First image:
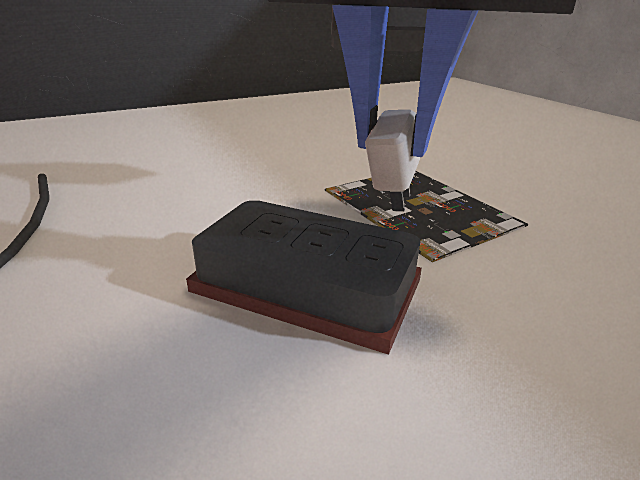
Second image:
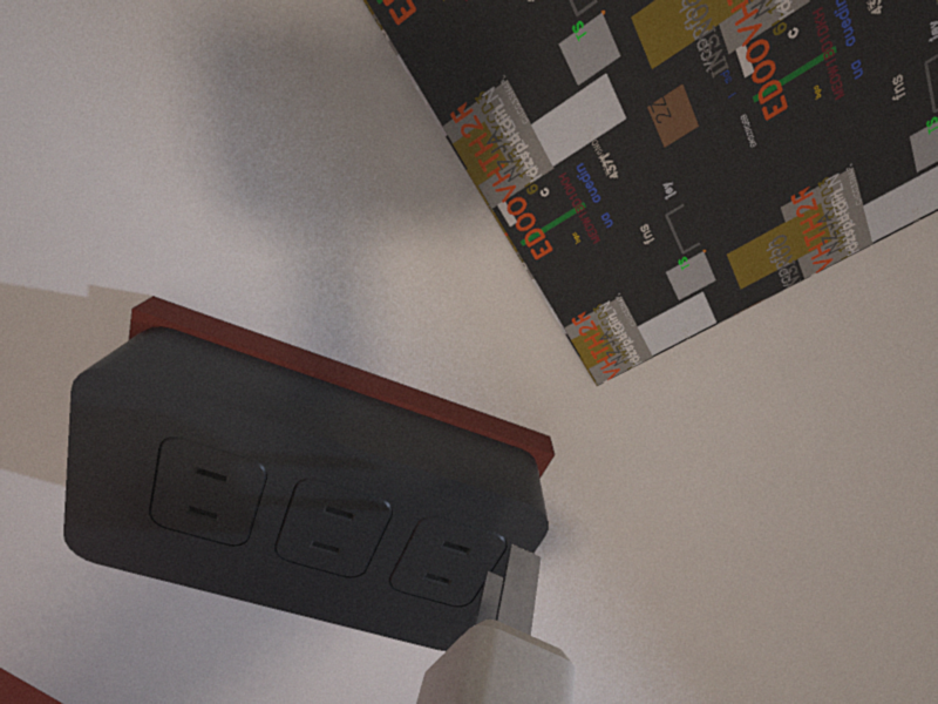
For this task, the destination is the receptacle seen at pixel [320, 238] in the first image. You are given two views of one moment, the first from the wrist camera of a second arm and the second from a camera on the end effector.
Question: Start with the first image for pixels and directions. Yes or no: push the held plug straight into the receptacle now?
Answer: No. Swing the held plug's tail end 13° to the right and 11° further from the camera, pivoting on its tip. Shift the held plug 41.6 mm to the left and 13.5 mm nearer to the camera. Then guide it straight in.
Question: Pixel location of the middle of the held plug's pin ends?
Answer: (401, 203)
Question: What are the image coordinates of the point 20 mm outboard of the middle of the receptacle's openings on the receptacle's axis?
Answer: (321, 204)
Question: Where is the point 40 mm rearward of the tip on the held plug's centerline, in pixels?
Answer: (392, 136)
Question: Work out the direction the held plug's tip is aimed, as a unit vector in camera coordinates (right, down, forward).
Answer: [0.22, 0.75, 0.63]
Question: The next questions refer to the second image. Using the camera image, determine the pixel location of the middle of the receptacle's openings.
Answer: (332, 531)
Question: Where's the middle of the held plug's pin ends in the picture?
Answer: (512, 564)
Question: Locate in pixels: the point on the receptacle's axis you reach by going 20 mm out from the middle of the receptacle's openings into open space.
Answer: (307, 606)
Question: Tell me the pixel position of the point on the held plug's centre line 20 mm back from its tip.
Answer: (493, 671)
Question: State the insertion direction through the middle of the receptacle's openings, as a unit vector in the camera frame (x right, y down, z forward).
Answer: [0.00, -0.45, 0.89]
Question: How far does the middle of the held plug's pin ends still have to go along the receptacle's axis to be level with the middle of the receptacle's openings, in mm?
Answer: 17.3 mm
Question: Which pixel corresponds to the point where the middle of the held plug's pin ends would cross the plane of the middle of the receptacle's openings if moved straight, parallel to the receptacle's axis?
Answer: (506, 502)
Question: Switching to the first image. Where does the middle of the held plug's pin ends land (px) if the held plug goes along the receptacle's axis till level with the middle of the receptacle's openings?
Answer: (398, 232)
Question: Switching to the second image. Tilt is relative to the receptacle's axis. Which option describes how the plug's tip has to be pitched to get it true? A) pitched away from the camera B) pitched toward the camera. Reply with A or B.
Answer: A
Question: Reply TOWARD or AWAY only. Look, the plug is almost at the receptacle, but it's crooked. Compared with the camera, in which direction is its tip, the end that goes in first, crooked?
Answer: TOWARD
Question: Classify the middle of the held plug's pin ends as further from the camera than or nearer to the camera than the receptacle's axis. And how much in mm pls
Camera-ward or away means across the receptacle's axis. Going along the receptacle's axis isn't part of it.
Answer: nearer, 15.2 mm
